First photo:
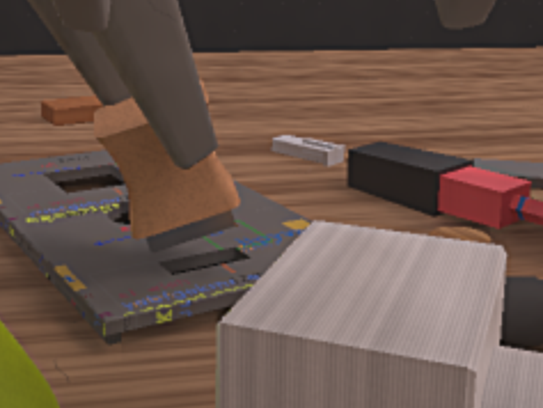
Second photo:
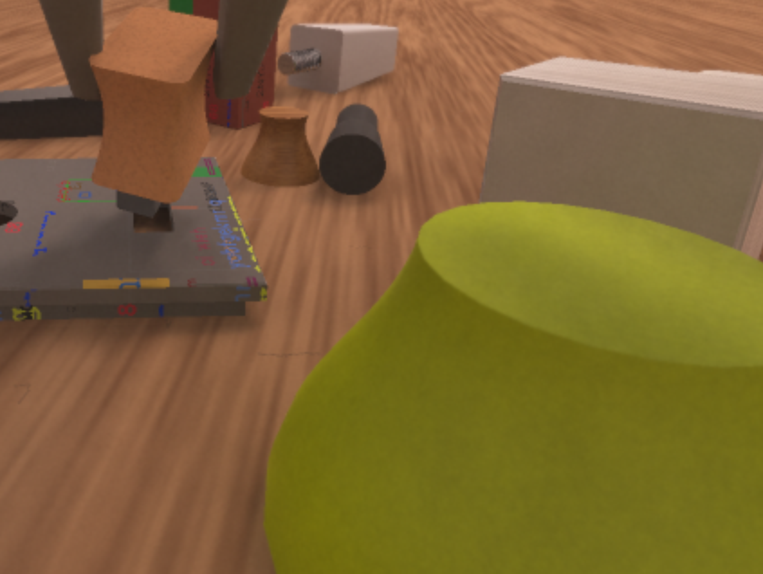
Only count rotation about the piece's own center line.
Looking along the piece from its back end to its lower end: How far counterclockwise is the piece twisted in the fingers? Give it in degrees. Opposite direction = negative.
-22

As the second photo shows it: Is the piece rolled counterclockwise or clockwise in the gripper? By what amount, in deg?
Clockwise, 22°

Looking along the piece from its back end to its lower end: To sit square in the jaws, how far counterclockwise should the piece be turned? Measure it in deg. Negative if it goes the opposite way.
+22

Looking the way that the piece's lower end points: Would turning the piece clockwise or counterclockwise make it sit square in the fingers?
Counterclockwise

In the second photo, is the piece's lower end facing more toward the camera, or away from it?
Away
